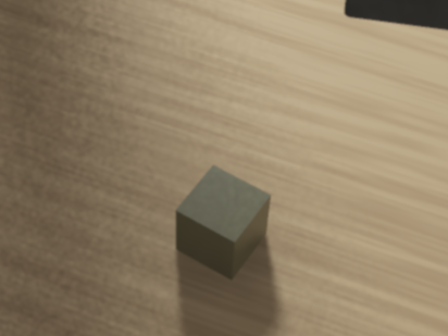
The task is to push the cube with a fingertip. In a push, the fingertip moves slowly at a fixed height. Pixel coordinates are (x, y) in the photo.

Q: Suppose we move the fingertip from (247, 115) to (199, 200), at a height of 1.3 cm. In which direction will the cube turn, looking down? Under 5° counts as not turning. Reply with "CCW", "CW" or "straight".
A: CCW
